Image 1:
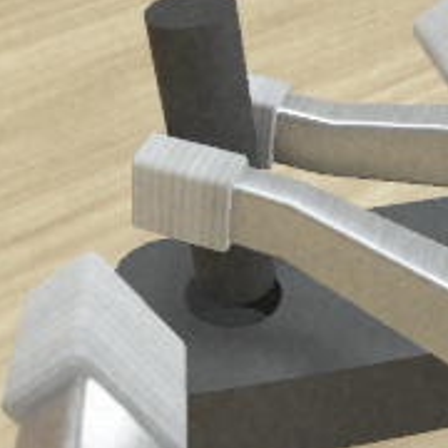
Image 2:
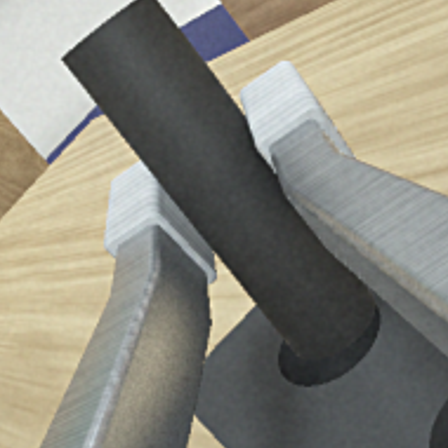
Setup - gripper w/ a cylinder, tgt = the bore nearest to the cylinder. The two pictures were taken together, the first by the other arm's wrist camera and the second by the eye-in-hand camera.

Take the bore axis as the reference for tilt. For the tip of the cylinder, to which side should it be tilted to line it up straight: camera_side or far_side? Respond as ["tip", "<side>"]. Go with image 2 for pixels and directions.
["tip", "far_side"]
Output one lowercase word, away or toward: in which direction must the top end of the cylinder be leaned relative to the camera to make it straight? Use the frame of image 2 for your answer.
toward
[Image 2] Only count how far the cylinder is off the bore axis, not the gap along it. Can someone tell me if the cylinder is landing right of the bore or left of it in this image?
It's landing right of it.
